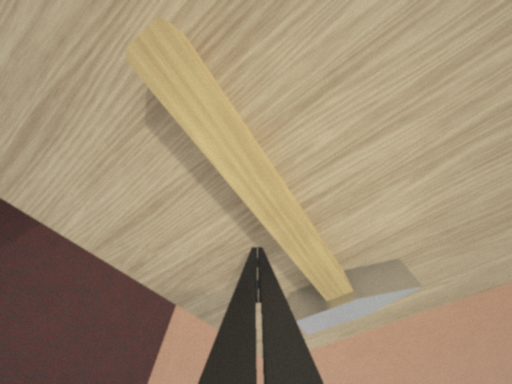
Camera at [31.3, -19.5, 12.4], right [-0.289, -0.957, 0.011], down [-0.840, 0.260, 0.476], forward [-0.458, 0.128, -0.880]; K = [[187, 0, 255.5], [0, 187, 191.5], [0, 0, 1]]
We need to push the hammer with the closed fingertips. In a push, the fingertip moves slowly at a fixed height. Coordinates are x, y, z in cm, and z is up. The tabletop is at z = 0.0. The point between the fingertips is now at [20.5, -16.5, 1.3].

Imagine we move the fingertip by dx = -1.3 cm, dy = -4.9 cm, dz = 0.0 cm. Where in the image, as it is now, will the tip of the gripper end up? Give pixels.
[320, 247]

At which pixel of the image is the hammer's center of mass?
[333, 289]

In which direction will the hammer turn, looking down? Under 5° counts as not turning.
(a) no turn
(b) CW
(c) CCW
b

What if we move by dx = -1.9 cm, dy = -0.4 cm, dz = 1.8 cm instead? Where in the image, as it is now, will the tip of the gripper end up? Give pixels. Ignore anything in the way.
[270, 283]
